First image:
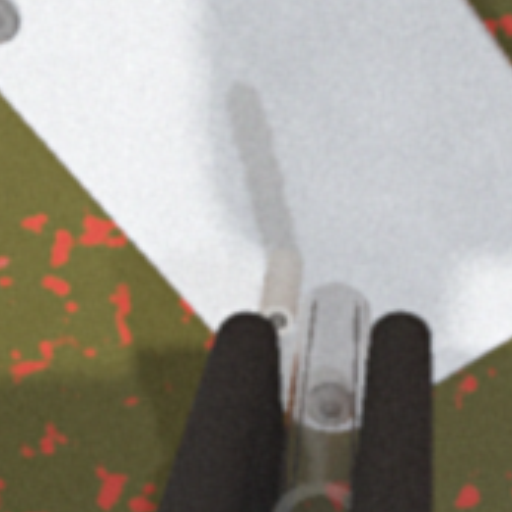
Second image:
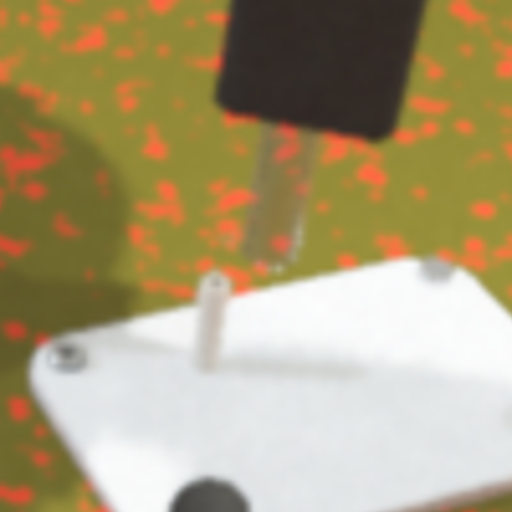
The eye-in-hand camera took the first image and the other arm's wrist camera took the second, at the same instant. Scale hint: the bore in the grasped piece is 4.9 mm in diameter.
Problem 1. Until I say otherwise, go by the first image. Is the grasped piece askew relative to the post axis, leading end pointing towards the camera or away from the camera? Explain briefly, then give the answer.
If it were straight, the grasped piece would be seen about 28° from end-on
It's seen about 26° from end-on
Its rear end leans 28 - 26 = 2° towards the camera, so its leading end points away from the camera
Answer: away
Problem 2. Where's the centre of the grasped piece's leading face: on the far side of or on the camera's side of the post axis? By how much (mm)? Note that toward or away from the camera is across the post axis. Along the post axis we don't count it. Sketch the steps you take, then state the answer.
The first image: leading end at (335, 313), post at (277, 321)
The second image: leading end at (268, 252), post at (216, 282)
Let g be the gap along the axis, d the offset away from the first image's camera, and s the offset to the right in the first image
s ≈ 5.8 mm
In the first image it looks -1.5 mm out along the axis: 0.47 g + 0.88 d - 0.03 s = -1.5
In the second image it looks 4.5 mm out along the axis: 0.81 g + 0.11 d - 0.57 s = 4.5
Solving: g = 10.6 mm, d = -7.2 mm
Answer: camera's side, 7.2 mm
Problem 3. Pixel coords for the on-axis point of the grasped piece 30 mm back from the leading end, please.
(323, 477)
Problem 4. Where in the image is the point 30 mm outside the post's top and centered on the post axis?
(254, 479)
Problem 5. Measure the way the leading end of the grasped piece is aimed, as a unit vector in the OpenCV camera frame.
[-0.04, -0.43, 0.90]
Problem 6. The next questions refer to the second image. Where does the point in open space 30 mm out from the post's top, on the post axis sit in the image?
(242, 83)
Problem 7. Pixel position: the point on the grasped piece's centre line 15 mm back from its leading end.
(287, 151)
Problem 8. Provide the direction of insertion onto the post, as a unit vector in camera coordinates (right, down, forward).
[-0.07, 0.75, 0.66]
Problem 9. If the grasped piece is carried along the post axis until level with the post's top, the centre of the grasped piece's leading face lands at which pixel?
(257, 320)
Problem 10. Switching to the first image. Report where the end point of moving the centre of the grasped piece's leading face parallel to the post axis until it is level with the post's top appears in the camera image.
(338, 266)
